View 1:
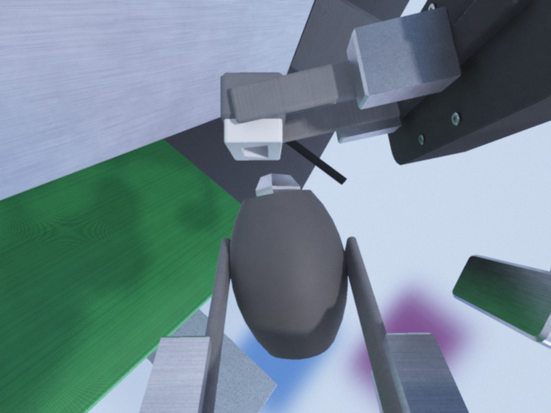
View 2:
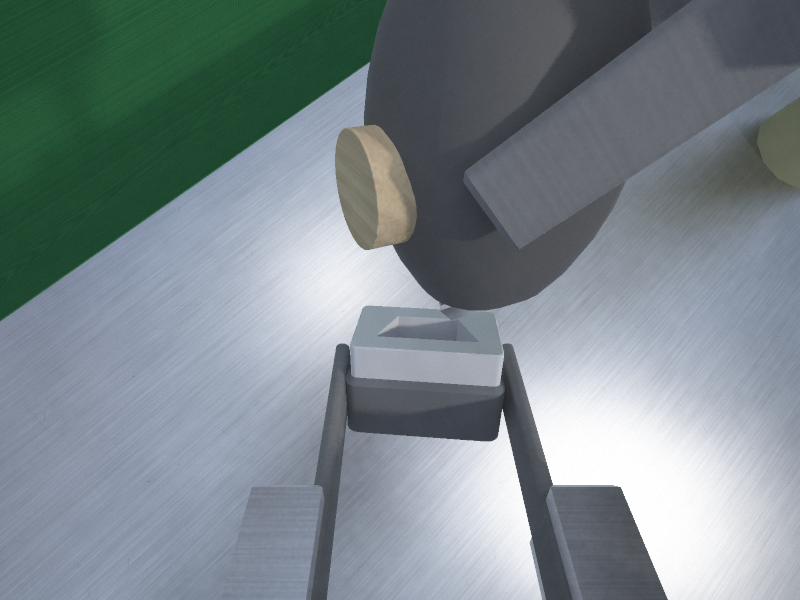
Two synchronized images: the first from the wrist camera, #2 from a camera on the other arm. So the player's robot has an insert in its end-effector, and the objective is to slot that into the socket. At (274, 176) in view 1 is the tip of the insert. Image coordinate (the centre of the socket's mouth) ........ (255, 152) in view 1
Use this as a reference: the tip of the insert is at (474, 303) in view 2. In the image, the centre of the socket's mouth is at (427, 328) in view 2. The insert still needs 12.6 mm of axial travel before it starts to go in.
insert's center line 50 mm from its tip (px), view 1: (293, 292)
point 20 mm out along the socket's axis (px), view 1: (255, 195)
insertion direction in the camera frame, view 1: [-0.01, -1.00, 0.03]
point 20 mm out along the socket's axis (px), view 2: (431, 259)
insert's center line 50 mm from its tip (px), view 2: (503, 75)
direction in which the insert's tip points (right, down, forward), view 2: [-0.01, 0.81, 0.58]
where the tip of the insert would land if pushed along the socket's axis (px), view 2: (469, 346)
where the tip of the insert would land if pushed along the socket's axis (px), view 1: (273, 146)
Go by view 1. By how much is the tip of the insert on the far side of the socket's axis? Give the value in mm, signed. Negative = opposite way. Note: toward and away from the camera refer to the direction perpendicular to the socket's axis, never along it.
-11.2
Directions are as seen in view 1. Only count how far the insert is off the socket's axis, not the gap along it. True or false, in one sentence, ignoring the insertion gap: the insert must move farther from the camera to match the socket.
True, it must move farther from the camera.
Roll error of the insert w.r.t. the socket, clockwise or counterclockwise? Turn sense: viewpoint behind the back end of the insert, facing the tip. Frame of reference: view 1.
counterclockwise
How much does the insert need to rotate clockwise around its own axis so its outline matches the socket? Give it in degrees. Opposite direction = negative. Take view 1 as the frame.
30.2
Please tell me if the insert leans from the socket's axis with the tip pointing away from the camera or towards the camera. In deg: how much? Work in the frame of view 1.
away, 0.3°
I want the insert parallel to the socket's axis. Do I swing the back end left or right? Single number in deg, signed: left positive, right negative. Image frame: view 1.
8.9
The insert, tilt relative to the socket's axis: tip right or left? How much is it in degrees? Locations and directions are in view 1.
left, 8.9°
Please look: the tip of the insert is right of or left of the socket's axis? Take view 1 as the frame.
right
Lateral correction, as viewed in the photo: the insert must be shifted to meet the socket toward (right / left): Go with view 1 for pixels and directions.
Left
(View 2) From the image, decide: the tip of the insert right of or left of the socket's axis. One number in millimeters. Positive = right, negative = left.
11.5
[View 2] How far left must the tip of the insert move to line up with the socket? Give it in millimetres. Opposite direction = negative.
11.5
